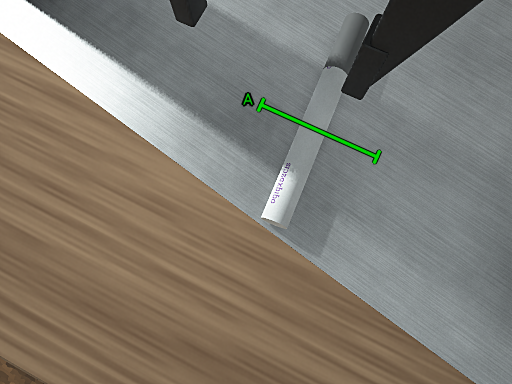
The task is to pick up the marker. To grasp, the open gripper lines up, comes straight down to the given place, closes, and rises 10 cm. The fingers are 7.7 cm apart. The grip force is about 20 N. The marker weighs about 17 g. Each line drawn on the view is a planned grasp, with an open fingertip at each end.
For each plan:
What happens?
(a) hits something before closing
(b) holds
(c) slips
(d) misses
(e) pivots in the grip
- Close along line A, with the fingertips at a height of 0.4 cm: b
